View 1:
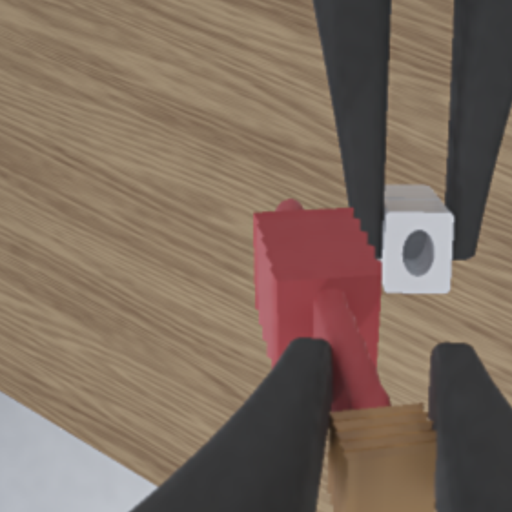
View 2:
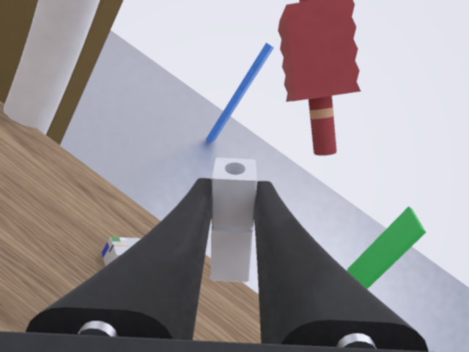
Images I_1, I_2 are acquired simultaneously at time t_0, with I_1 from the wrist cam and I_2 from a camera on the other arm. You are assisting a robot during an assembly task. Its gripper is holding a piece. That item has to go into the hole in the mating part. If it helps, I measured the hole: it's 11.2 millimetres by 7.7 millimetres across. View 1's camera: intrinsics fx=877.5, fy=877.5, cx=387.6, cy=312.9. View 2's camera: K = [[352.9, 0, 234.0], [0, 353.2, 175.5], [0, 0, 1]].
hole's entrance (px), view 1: [418, 253]
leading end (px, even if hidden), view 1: [289, 221]
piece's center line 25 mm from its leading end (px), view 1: [309, 274]
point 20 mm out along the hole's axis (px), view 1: [428, 273]
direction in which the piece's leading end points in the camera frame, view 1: [-0.25, -0.50, 0.83]
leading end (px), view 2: [325, 153]
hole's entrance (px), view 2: [235, 168]
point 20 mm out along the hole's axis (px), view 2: [237, 115]
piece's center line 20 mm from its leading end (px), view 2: [319, 91]
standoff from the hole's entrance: 11 mm
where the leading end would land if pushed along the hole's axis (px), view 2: [320, 183]
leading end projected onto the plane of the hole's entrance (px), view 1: [291, 212]
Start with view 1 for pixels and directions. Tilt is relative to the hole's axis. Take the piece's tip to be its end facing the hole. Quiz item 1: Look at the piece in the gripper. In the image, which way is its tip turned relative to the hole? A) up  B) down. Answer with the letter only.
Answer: A
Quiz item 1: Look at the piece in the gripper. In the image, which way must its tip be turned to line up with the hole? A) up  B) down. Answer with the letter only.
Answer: B
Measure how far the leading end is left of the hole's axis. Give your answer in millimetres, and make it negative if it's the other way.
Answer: 29
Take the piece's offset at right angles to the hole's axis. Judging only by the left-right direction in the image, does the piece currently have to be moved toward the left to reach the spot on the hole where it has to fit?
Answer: No
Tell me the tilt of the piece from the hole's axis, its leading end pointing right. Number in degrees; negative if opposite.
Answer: -10
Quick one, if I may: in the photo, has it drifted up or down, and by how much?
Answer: Up, 10 mm
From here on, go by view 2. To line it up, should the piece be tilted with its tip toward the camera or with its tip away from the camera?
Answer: Tilt it 12° with its tip away from the camera.
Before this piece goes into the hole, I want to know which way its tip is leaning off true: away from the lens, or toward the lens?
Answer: Toward the lens
